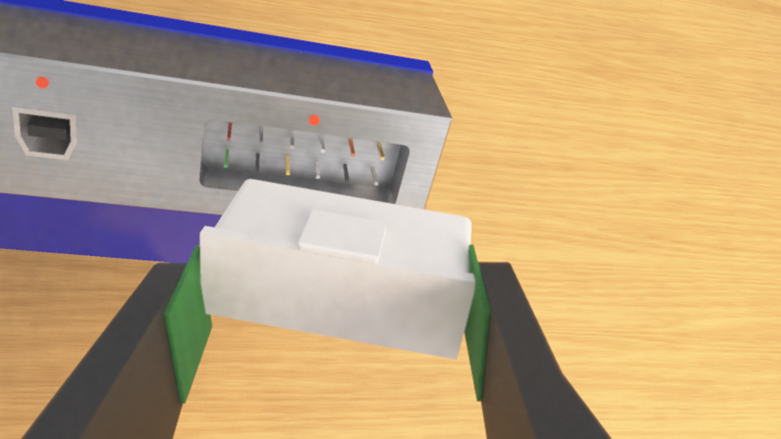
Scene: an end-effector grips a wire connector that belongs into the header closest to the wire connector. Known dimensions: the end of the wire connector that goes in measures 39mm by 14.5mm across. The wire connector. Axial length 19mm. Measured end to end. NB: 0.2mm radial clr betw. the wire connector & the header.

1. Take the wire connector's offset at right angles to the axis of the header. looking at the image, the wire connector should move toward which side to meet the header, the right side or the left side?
the left side
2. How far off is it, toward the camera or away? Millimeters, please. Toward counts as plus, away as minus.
-2 mm
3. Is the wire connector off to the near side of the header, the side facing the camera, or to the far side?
far
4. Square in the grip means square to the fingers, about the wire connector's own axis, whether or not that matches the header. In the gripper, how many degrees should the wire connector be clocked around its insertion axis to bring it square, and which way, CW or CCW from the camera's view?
7° CCW
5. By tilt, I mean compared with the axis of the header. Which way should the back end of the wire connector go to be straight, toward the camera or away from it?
Away from the camera, by 6°.
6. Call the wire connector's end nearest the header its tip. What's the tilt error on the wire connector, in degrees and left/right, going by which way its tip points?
15° right
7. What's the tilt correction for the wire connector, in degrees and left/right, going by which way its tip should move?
15° left
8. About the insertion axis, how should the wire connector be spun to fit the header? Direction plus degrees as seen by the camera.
CW 5°
